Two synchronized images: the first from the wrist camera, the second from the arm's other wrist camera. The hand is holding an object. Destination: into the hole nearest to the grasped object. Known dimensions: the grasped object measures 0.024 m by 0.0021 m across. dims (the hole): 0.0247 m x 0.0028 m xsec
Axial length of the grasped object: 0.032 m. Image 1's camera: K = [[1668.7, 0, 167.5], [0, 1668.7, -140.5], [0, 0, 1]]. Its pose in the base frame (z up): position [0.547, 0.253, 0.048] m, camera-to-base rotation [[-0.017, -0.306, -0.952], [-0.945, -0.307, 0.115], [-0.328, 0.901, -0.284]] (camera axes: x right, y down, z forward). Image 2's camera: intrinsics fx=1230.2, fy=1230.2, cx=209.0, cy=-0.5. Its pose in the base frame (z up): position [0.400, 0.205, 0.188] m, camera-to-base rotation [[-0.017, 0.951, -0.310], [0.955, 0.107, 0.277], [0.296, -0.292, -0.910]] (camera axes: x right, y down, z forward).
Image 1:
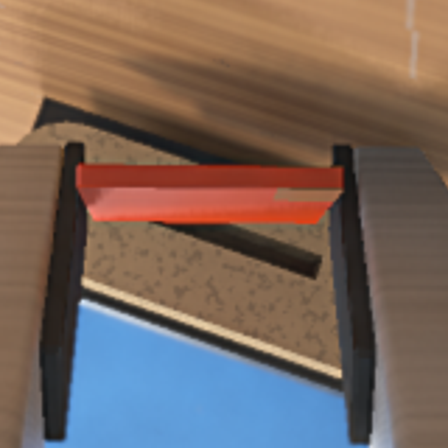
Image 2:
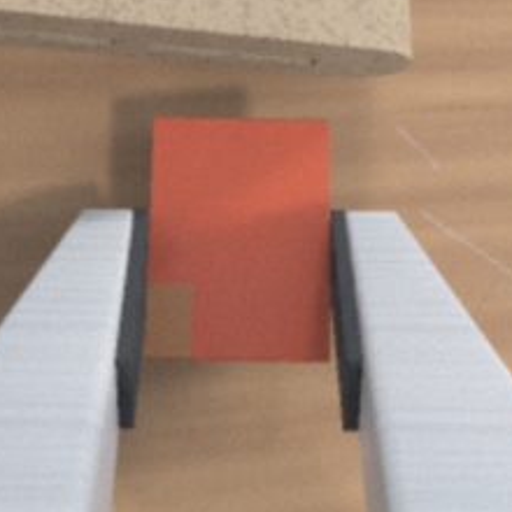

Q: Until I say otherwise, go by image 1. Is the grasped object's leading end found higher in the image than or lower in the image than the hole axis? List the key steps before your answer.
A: Leading end at (205, 212), hole at (215, 231)
Gap along the axis ≈ 9.0 mm
Pushed straight in, it lands at (204, 220)
Its miss has a component of 10.9 px toward the top of the picture
Scale that way ≈ 8.98 px/mm
Offset = 10.9 / 8.98 = 1.2 mm
Final answer: higher
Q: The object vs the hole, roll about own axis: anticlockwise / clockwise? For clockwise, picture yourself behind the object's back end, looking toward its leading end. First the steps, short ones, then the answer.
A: Across its leading end, its midline runs from (94, 211) to (315, 213)
Matched to the hole, that would run from (101, 176) to (310, 249)
So it's rolled about 19° anticlockwise
Final answer: anticlockwise
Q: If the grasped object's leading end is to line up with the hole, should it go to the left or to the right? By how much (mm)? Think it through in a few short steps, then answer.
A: Leading end at (205, 212), hole at (215, 231)
Gap along the axis ≈ 9.0 mm
Pushed straight in, it lands at (204, 220)
Its miss has a component of 10.8 px to the left
Scale that way ≈ 8.81 px/mm
Offset = 10.8 / 8.81 = 1.2 mm
Final answer: 1.2 mm right
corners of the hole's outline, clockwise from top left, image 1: (117, 183), (323, 256), (316, 280), (108, 207)
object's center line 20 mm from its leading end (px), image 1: (208, 191)
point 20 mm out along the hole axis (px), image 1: (217, 213)
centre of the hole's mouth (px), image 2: (233, 54)
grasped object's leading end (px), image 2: (241, 119)
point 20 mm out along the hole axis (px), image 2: (231, 198)
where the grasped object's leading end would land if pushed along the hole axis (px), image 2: (242, 56)
